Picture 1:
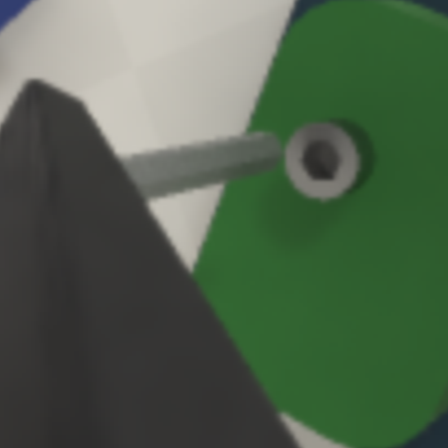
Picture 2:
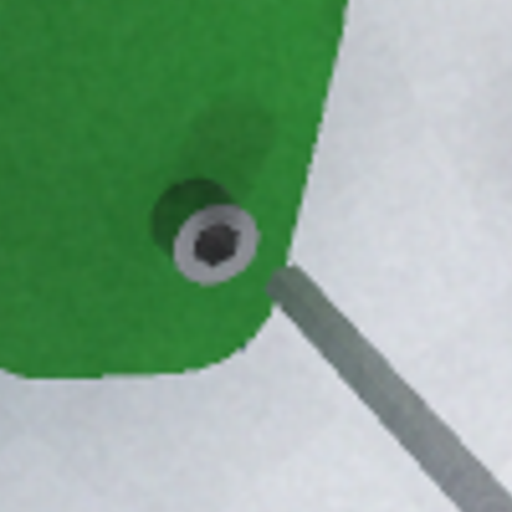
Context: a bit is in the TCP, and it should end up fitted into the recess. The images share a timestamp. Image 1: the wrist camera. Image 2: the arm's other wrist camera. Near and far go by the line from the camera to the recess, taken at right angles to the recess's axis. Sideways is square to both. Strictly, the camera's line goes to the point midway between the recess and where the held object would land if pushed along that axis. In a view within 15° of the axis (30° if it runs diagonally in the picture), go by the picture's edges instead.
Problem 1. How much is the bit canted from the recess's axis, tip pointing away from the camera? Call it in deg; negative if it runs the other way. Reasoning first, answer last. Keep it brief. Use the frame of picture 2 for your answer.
If it were straight, the bit would be seen about 41° from end-on
It's seen about 41° from end-on
Its back end leans 41 - 41 = 0°
=> 0

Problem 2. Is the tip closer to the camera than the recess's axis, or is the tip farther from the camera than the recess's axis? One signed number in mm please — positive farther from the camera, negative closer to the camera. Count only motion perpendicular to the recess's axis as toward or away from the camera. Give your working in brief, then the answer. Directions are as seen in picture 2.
Picture 2: tip at (285, 282), recess at (216, 244)
Picture 1: tip at (266, 151), recess at (320, 160)
Let g be the gap along the axis, d the offset away from picture 2's camera, and s the offset to the right in picture 2
s ≈ 2.3 mm
In picture 2 it looks 6.2 mm out along the axis: 0.62 g + 0.79 d - 0.01 s = 6.2
In picture 1 it looks -2.2 mm across the axis (down is positive): -0.99 d + 0.17 s = -2.2
Solving: g = 6.7 mm, d = 2.6 mm
=> +2.6

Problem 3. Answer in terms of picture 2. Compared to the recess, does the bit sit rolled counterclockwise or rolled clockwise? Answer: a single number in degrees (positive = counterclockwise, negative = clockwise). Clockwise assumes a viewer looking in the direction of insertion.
-12

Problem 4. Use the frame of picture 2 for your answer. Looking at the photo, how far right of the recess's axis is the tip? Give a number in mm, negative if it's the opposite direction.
+2.3
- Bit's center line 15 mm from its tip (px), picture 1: (201, 164)
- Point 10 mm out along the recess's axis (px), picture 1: (283, 169)
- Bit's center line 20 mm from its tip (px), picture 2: (396, 405)
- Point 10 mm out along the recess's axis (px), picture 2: (265, 301)
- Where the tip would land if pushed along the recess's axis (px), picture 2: (252, 246)
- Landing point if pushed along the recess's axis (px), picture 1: (291, 145)
